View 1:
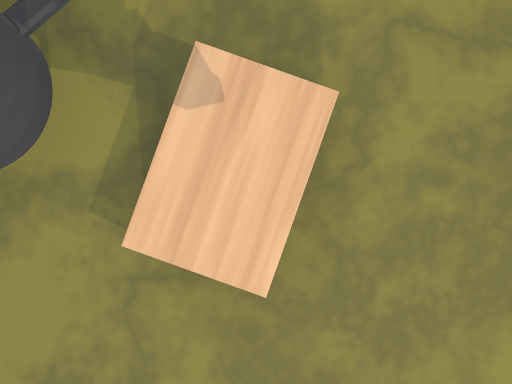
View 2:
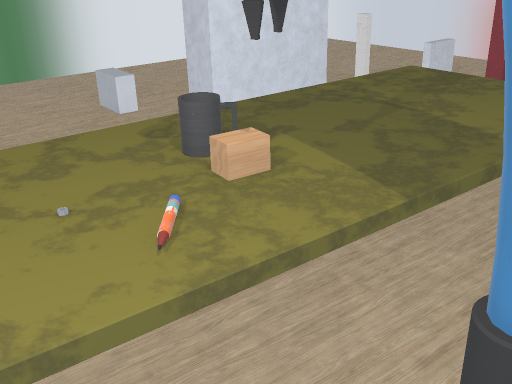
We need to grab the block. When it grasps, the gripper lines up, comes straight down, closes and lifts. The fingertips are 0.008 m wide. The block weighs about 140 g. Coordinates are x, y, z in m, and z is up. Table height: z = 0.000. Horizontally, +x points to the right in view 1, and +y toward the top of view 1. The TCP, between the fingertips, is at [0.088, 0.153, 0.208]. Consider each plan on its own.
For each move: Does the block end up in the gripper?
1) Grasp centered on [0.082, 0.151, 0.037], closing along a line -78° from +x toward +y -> No
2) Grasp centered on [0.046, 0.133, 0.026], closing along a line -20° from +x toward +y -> Yes
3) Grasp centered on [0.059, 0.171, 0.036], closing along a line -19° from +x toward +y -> Yes
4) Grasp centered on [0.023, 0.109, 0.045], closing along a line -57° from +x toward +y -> No
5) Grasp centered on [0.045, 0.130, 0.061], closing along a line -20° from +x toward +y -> No
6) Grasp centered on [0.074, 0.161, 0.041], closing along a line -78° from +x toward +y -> No
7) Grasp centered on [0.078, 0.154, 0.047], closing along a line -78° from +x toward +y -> No
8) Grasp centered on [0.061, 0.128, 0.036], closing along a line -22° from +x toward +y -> No
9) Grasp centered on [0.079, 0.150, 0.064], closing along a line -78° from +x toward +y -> No
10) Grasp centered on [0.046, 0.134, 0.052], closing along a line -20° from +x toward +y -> Yes
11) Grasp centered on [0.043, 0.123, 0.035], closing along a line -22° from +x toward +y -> Yes
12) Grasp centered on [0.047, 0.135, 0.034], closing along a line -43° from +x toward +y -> Yes
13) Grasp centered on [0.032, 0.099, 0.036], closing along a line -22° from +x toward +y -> Yes
